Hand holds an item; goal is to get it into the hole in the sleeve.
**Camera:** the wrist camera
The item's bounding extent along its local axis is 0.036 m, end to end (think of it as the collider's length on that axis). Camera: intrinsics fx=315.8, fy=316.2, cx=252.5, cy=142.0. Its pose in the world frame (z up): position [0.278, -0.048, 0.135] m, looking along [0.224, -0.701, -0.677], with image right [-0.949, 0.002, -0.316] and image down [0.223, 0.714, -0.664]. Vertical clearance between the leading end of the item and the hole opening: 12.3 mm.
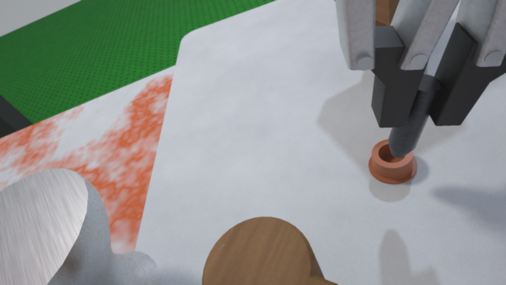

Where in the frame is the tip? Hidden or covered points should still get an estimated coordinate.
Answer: [397, 153]
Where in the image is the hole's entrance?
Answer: [391, 152]
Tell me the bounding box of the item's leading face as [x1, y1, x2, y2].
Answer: [391, 148, 404, 157]
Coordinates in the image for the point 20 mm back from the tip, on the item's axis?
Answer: [411, 117]
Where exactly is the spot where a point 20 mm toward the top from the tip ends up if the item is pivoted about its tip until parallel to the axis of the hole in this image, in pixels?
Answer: [397, 119]
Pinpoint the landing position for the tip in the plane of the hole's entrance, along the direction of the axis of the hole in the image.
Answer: [397, 170]
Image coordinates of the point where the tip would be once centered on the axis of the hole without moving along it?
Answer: [391, 135]
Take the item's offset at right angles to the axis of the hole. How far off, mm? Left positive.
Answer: -2.4 mm
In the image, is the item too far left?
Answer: No
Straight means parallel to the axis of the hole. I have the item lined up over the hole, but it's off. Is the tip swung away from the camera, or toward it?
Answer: Toward the camera.
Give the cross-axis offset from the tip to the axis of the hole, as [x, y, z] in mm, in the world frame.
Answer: [-0.6, -10.7, 0.0]
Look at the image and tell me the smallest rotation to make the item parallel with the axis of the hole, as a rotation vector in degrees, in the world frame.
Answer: [0, 15, 0]
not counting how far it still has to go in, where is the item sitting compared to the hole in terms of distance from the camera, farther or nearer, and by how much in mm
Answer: nearer, 10.5 mm
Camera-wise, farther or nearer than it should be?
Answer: Nearer
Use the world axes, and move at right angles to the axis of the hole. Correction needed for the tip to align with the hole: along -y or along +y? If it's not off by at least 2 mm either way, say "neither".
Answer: -y
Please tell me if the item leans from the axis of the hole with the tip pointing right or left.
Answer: left
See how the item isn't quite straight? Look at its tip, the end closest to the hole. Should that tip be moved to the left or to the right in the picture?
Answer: Right
